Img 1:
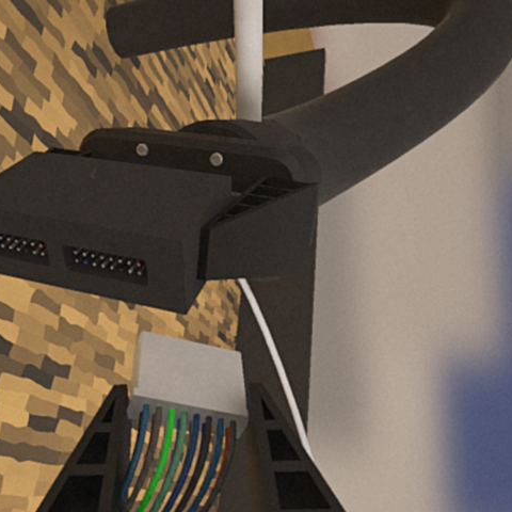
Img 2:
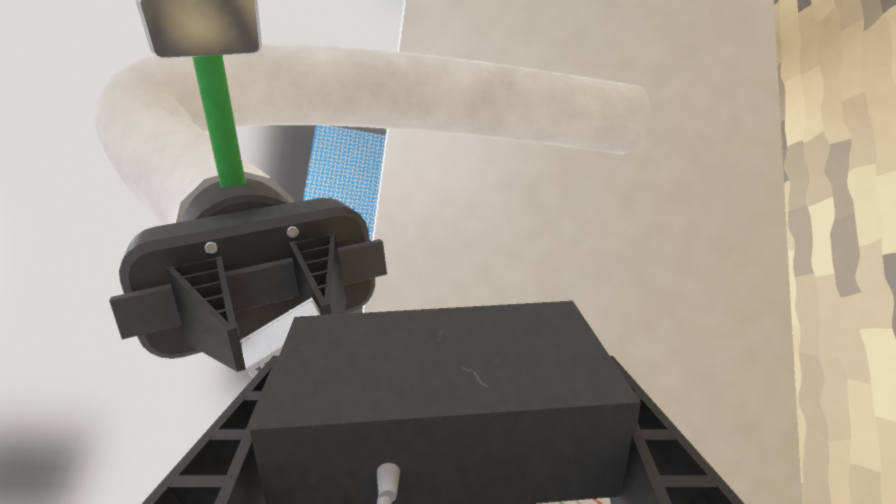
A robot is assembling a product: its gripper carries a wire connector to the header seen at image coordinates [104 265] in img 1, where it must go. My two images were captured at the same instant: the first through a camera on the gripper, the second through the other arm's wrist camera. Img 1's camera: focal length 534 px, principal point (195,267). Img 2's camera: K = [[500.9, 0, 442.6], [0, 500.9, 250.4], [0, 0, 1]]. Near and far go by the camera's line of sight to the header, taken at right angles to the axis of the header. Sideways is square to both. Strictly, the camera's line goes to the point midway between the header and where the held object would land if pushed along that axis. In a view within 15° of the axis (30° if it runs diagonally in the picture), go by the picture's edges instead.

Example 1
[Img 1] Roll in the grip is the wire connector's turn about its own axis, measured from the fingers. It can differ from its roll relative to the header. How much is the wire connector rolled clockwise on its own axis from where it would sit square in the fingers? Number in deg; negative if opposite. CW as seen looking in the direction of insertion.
19

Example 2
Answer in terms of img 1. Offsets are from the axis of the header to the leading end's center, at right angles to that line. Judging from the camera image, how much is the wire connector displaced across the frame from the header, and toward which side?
32.6 mm toward the right

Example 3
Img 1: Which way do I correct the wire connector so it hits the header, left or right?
left

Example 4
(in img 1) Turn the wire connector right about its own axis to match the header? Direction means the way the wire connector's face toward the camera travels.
no

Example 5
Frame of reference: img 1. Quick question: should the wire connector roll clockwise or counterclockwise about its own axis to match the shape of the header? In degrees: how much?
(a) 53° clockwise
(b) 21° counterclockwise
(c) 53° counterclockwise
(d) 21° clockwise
b

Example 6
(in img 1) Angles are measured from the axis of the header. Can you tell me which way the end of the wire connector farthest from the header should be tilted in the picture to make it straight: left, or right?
Left

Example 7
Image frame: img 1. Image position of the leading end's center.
(187,351)

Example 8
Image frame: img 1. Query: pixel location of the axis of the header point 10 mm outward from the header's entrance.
(87,284)

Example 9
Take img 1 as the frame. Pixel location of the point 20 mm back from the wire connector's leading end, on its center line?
(188,416)

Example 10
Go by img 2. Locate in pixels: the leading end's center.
(291,353)

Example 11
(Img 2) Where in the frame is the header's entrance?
(392,352)

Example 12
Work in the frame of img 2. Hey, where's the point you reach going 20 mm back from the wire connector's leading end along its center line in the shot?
(282,329)

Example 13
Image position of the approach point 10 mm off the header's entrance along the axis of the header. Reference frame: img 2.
(392,333)

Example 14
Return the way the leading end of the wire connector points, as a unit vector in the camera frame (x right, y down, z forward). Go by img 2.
[0.44, 0.25, -0.87]

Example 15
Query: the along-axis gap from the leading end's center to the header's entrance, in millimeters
16.8 mm

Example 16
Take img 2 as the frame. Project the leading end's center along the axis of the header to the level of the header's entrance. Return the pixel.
(280,387)

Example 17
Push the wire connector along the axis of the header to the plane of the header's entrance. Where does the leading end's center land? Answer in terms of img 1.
(208,313)

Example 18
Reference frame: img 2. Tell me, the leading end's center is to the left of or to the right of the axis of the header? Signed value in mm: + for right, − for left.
-28.7

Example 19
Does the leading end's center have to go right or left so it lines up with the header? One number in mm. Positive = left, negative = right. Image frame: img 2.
-28.7

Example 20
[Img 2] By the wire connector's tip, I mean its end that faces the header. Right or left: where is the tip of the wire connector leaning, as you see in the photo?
right
